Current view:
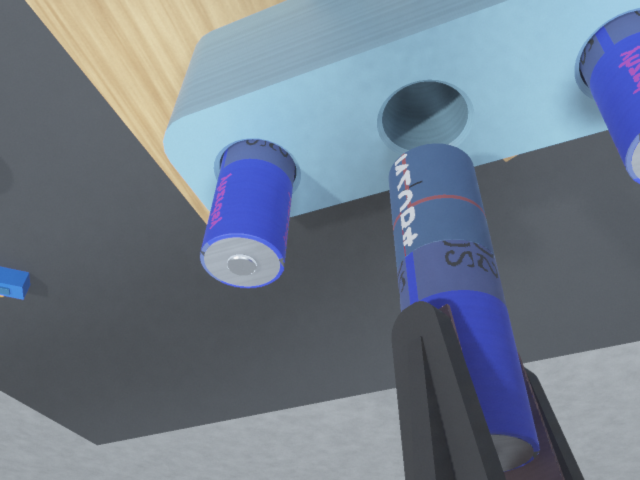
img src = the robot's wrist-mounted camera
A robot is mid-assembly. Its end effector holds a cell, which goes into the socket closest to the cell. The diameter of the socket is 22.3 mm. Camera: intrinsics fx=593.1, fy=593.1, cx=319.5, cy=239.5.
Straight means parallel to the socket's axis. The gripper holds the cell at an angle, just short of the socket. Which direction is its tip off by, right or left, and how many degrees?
Left, 2 degrees

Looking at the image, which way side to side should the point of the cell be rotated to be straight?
Right

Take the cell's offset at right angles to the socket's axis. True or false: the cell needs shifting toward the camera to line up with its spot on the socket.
True

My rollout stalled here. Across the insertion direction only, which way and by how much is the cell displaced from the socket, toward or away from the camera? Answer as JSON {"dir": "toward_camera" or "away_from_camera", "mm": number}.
{"dir": "away_from_camera", "mm": 4.6}

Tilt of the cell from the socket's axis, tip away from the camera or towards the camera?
towards

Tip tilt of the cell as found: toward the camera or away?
As found, the tip is tilted 2° toward the camera.
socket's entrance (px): (425, 121)
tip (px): (430, 175)
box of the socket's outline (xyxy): [382, 84, 468, 154]
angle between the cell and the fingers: 8°
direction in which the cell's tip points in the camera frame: [0.01, -0.76, 0.65]
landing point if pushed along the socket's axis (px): (425, 135)
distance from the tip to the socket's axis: 0.0046 m
